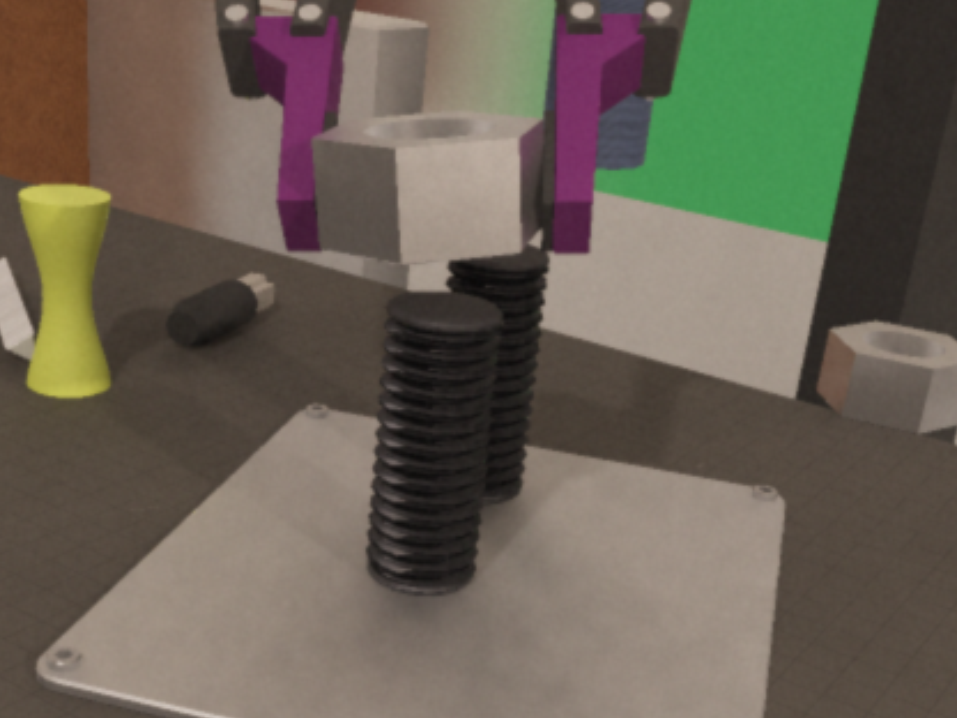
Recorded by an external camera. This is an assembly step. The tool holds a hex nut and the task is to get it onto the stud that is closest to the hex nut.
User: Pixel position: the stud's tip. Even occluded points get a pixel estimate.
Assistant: [445, 306]
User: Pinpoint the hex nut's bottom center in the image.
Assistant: [434, 237]
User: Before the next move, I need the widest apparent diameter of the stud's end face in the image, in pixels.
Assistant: 110 px
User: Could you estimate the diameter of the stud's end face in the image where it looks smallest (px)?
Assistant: 32 px
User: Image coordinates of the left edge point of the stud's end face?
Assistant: [389, 301]
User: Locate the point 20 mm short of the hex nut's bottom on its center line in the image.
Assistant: [429, 130]
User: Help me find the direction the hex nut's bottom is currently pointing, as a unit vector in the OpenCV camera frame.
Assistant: [0.04, 0.92, 0.40]
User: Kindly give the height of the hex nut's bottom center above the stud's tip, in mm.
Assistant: 13.9 mm
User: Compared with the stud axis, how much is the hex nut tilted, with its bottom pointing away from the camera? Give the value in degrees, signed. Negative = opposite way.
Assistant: -1
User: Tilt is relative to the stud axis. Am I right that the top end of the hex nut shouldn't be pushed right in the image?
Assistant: No
